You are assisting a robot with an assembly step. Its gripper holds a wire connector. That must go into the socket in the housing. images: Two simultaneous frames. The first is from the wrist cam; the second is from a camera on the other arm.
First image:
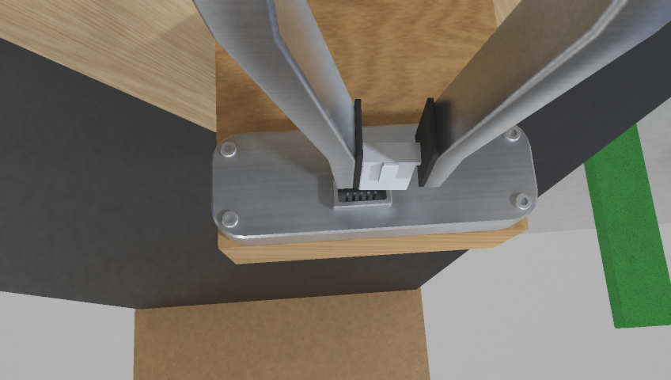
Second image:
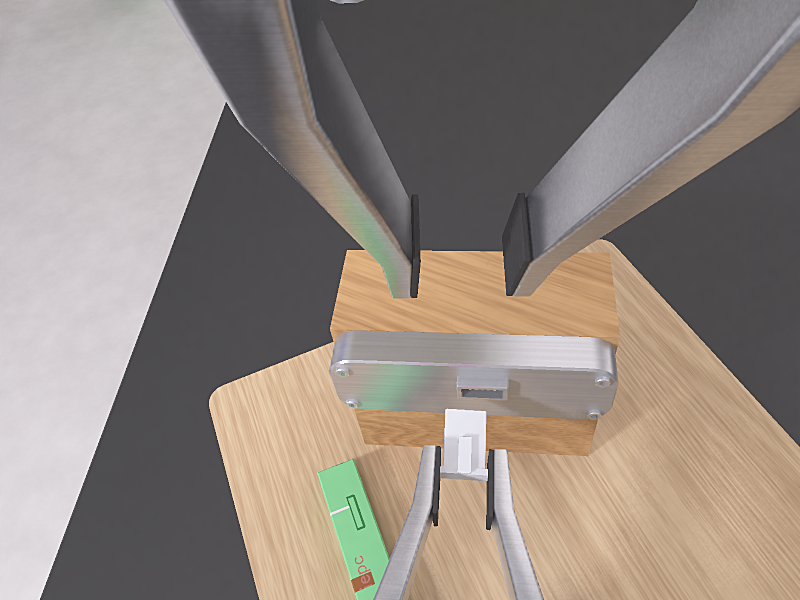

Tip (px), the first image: [382, 182]
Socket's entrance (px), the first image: [362, 191]
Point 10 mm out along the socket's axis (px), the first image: [364, 182]
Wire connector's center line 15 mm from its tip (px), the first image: [387, 162]
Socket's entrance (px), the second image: [482, 393]
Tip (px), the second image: [465, 412]
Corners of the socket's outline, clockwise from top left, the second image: [461, 388], [503, 390], [503, 398], [461, 397]
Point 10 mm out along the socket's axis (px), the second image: [481, 420]
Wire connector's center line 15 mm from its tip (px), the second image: [464, 456]
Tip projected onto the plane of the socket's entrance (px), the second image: [466, 393]
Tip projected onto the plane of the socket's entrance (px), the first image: [379, 189]
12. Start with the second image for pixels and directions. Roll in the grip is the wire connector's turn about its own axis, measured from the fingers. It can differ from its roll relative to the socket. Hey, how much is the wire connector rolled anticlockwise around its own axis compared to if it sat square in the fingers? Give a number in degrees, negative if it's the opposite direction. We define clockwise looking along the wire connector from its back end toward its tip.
-1
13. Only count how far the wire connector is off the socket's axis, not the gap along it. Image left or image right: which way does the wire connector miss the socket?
Image left
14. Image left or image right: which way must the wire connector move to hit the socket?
Image right
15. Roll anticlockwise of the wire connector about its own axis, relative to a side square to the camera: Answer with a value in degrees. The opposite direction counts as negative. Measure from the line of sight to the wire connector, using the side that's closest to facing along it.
-2
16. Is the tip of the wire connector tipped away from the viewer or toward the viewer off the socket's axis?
Toward
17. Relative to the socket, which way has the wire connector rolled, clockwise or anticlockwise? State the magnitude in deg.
Clockwise, 4°
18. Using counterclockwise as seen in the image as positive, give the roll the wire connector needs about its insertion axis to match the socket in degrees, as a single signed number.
4
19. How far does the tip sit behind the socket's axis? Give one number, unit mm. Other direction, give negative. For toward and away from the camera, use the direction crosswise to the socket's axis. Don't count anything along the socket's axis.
0.7
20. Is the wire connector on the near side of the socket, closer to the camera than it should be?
No
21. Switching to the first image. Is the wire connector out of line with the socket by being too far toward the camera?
No
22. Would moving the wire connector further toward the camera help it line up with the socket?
Yes
